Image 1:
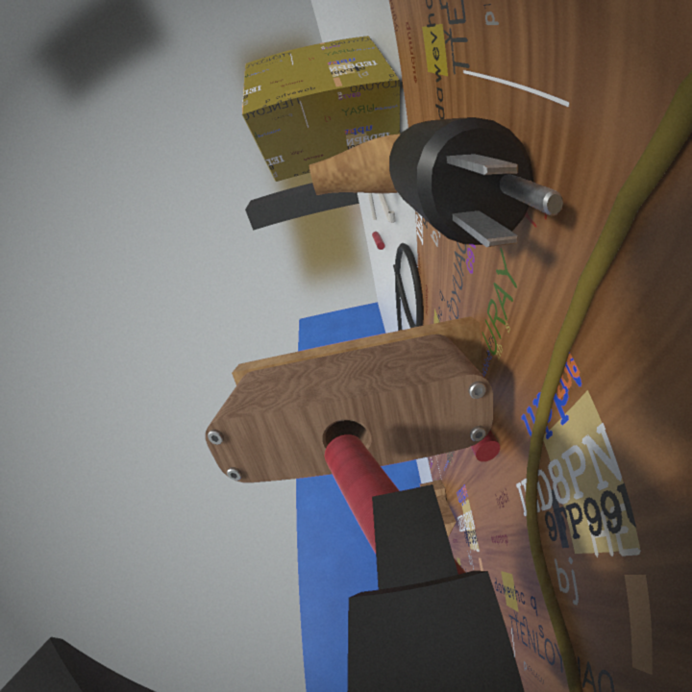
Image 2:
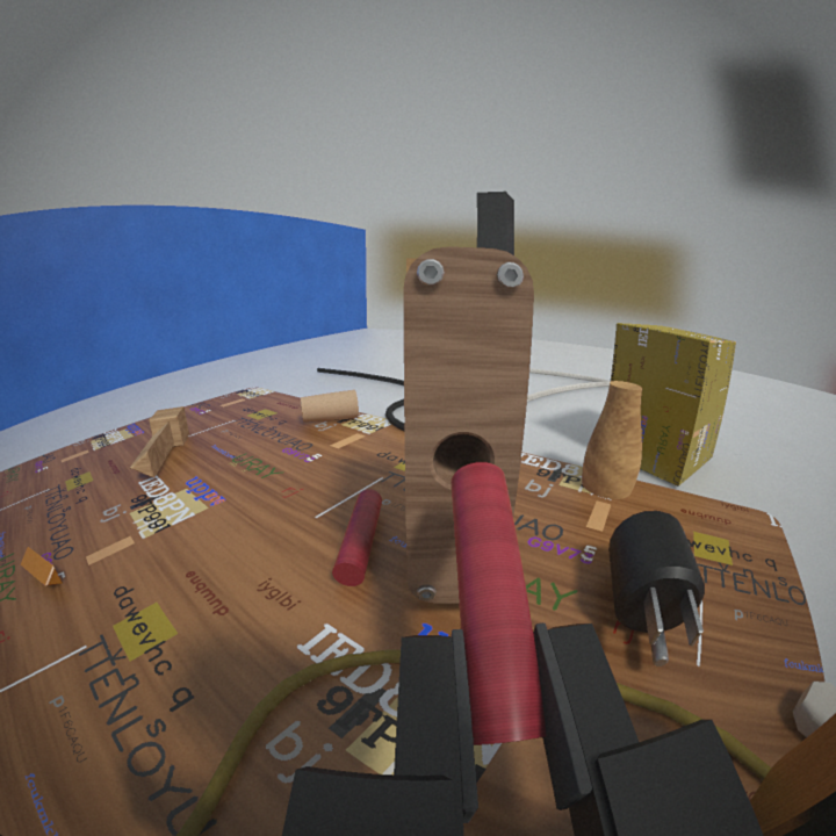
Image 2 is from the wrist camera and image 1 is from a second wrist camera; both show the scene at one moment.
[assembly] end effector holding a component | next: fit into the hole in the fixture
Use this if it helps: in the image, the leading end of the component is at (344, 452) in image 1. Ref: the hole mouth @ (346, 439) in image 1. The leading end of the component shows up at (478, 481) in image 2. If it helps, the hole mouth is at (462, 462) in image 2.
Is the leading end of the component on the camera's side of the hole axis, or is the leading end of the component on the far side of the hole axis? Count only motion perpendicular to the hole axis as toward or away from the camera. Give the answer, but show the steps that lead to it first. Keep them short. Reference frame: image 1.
Image 1: leading end at (344, 452), hole at (346, 439)
Image 2: leading end at (478, 481), hole at (462, 462)
Let g be the gap along the axis, d the offset away from image 1's camera, and s the offset to the right in image 1
s ≈ -0.7 mm
In image 1 it looks 3.6 mm out along the axis: 0.59 g + 0.8 d = 3.6
In image 2 it looks 4.6 mm out along the axis: 0.45 g - 0.41 d + 0.8 s = 4.6
Solving: g = 9.3 mm, d = -2.4 mm
Final answer: camera's side

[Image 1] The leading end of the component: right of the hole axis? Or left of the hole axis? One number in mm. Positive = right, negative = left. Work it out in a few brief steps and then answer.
Leading end at (344, 452), hole at (346, 439)
Gap along the axis ≈ 9.3 mm
Pushed straight in, it lands at (344, 433)
Its miss has a component of 2.1 px left
Scale that way ≈ 3.27 px/mm
Offset = 2.1 / 3.27 = 0.6 mm
Final answer: -0.6

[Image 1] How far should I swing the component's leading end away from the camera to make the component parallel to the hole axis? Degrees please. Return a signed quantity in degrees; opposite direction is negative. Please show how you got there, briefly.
Leading end at (344, 452)
10 mm back along its center line: (357, 472)
If it were straight, that would be at (343, 476)
The difference has a component of 2.6 px towards the camera
At about 2.83 px/mm, that's 2.6 / 2.83 = 0.9 mm
Its rear end leans asin(0.9 / 10) = 5° that way, so its leading end points away from the camera
Final answer: -5

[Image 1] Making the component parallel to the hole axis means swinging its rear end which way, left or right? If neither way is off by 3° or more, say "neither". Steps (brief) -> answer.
Leading end at (344, 452)
10 mm back along its center line: (357, 472)
If it were straight, that would be at (343, 476)
The difference has a component of 13.3 px right
At about 3.95 px/mm, that's 13.3 / 3.95 = 3.4 mm
Its rear end leans asin(3.4 / 10) = 20° that way, so its leading end points left
Final answer: left

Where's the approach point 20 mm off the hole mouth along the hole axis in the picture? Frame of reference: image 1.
(346, 485)

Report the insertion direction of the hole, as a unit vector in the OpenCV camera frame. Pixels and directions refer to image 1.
[0.01, -0.35, 0.94]

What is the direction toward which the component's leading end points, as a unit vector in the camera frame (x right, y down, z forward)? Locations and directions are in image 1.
[-0.33, -0.25, 0.91]

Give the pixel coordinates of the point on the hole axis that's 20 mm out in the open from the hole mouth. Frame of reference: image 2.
(472, 509)

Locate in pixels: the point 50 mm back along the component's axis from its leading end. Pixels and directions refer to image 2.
(505, 736)

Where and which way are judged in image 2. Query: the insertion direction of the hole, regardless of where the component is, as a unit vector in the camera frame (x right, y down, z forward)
[0.01, -0.35, 0.94]

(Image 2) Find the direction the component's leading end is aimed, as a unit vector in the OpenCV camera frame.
[0.00, -0.65, 0.76]

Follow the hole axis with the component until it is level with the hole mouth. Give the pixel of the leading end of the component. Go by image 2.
(472, 462)
